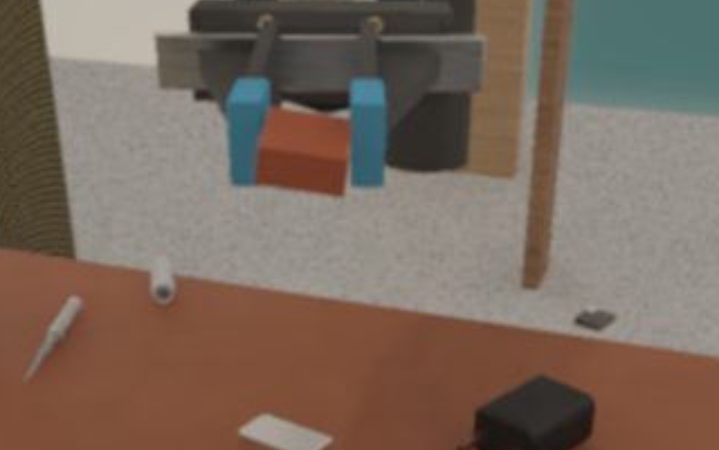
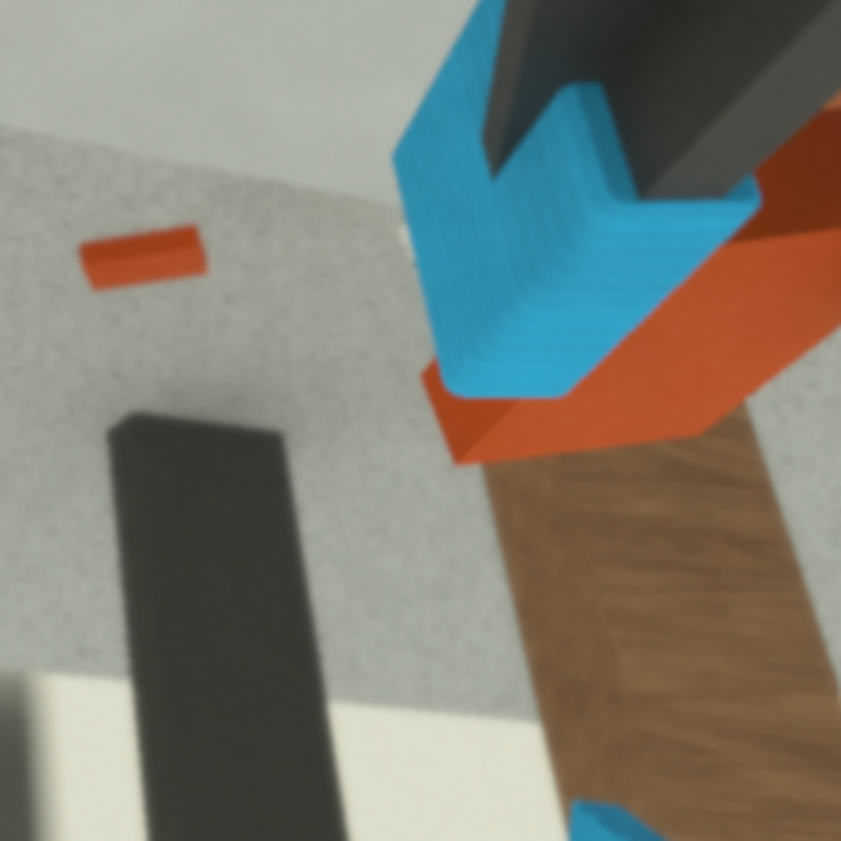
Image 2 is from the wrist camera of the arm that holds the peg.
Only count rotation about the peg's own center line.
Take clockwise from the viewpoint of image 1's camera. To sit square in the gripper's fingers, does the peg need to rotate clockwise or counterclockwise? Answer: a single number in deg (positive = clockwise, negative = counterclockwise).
-8.2
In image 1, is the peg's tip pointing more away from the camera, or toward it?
Toward
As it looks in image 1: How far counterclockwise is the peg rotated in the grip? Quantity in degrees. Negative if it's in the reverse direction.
-8.2
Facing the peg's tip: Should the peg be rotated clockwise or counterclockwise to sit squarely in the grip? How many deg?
Counterclockwise, 8.2°
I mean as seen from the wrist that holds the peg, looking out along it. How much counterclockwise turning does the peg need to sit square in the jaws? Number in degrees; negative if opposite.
-8.2
